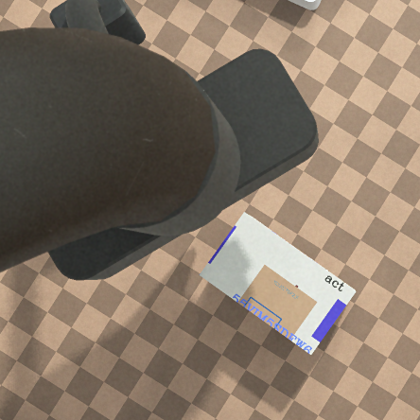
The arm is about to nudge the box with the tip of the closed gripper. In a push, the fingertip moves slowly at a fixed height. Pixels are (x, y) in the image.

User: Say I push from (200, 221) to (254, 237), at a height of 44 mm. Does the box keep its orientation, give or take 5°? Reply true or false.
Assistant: false
